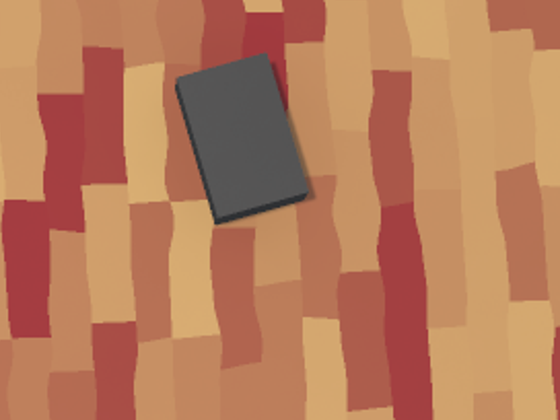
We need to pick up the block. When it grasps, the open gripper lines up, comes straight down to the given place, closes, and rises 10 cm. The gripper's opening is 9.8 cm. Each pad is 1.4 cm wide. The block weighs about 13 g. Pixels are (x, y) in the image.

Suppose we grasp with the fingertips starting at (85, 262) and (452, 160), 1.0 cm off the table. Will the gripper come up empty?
No
